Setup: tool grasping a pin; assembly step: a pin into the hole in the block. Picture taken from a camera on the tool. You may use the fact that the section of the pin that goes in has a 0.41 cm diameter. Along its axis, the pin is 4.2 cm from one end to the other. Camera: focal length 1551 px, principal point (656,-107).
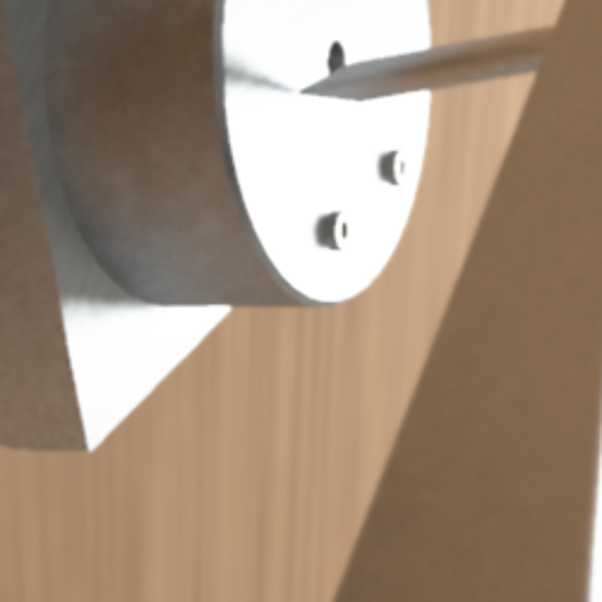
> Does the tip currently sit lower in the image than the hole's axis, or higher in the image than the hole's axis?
Lower
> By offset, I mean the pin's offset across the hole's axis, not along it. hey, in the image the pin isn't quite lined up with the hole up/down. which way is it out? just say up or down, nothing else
down
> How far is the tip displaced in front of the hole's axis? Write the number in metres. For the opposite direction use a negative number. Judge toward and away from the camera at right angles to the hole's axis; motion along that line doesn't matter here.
+0.009
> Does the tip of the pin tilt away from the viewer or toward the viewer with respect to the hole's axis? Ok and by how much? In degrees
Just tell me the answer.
Away, 2°
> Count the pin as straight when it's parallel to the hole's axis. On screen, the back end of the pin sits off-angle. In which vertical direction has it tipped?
Up
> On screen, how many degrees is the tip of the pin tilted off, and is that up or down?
7°, down
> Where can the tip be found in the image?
(300,92)
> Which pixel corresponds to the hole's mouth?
(336,63)
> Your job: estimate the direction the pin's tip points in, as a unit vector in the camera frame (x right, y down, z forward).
[-0.96, 0.19, 0.23]
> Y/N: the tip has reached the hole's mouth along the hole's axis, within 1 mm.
Yes
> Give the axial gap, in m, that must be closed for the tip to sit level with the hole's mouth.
0.000 m
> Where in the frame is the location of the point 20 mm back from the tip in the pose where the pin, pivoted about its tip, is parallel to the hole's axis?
(496,85)
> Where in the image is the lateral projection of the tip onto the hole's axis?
(338,63)
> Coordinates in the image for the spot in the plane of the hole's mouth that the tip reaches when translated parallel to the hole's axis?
(298,92)
